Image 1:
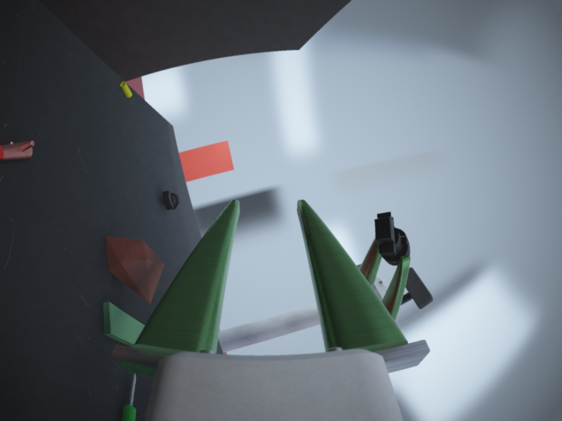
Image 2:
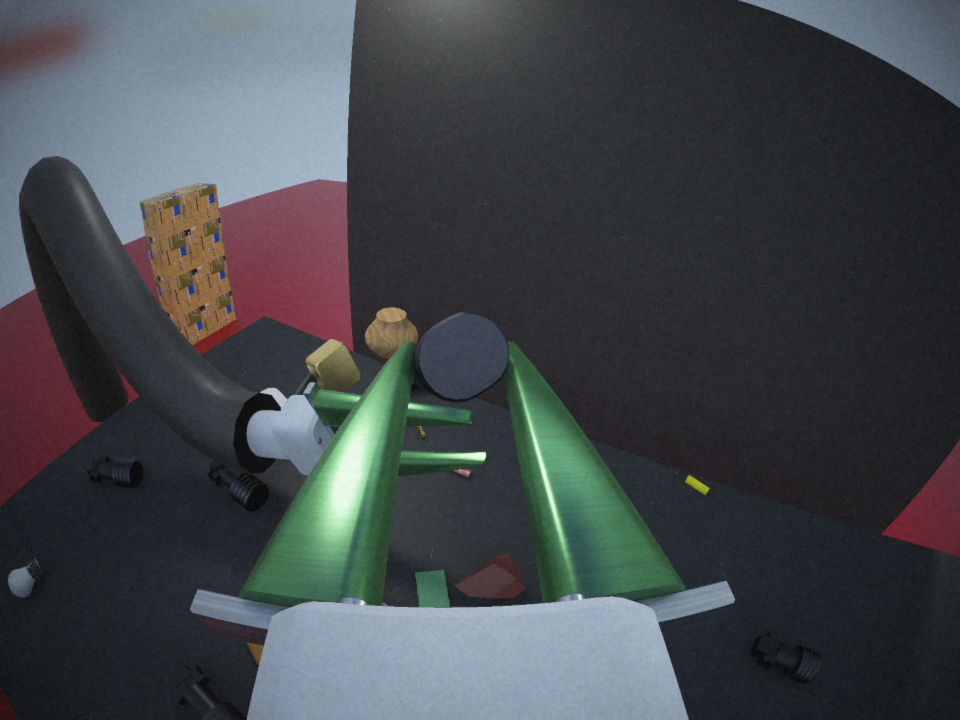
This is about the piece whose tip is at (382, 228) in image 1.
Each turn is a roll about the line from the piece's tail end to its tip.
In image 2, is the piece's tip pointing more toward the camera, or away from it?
Away
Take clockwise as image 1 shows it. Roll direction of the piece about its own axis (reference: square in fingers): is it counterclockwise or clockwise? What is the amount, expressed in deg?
Clockwise, 31 degrees
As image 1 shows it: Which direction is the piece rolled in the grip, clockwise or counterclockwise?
Clockwise
